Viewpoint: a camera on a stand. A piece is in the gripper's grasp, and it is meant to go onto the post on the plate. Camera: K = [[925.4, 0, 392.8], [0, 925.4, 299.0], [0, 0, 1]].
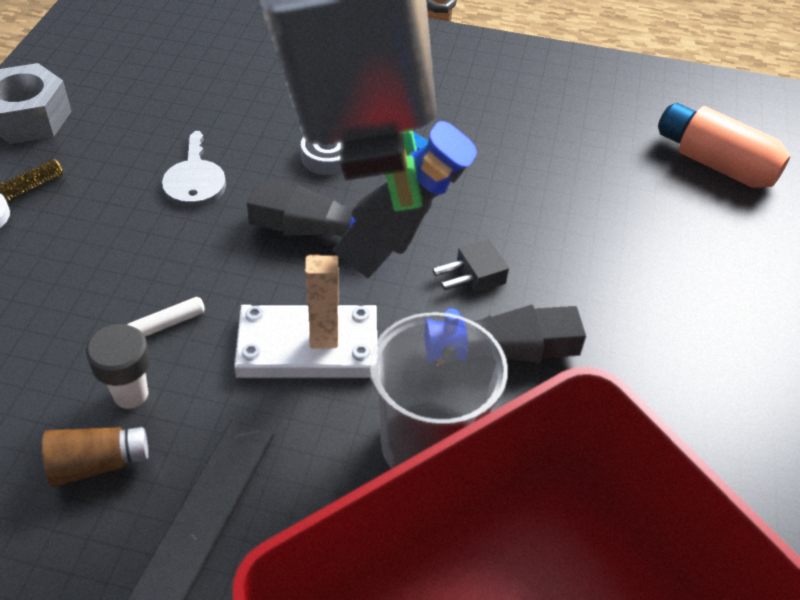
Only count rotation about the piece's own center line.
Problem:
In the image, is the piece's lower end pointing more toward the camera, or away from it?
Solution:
Away
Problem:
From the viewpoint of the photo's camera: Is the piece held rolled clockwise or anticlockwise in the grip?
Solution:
Clockwise
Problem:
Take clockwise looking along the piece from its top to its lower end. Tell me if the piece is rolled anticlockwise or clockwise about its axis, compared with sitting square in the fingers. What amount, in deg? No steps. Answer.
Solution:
24° clockwise
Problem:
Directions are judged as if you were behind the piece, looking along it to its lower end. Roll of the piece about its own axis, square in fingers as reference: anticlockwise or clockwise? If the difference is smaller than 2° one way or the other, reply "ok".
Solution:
Clockwise
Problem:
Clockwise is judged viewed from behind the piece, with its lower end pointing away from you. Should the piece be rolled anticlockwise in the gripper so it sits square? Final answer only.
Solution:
Yes
